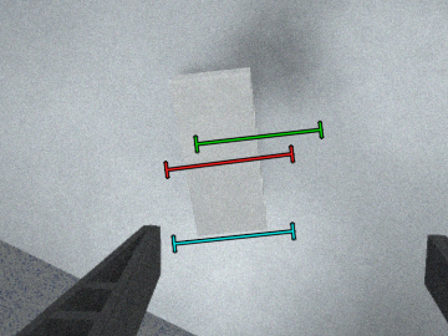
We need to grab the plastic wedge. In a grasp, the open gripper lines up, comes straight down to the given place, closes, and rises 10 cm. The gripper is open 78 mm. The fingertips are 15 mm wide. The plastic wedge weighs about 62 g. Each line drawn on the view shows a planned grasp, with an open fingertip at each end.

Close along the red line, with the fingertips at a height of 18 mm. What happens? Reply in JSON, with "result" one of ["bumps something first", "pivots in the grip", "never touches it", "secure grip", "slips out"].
{"result": "never touches it"}
